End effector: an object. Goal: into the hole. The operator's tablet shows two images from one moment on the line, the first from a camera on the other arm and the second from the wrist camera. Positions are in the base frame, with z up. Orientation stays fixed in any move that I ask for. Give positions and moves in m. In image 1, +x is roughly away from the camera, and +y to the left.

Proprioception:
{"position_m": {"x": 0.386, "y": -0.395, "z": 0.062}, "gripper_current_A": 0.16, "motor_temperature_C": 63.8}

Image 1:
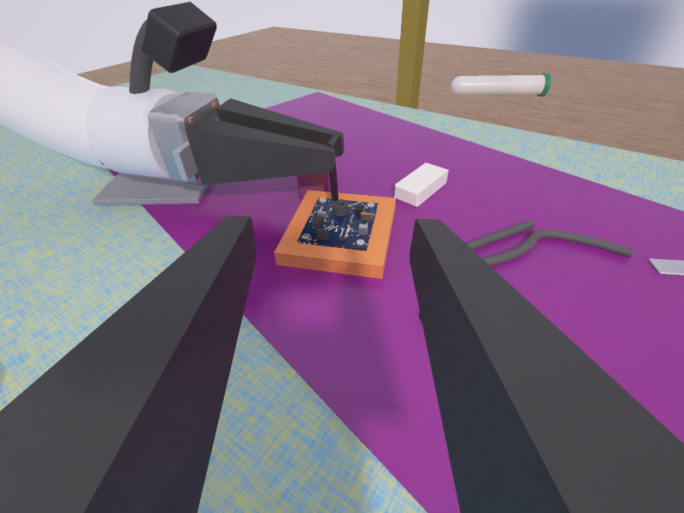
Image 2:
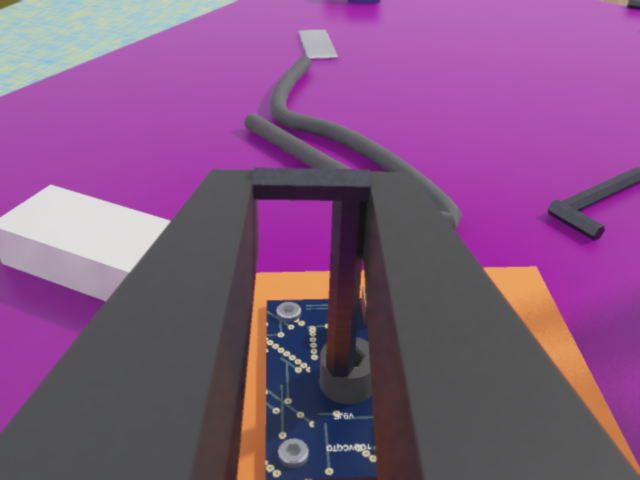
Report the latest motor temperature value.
63.8 C
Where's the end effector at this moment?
{"x": 0.386, "y": -0.395, "z": 0.062}
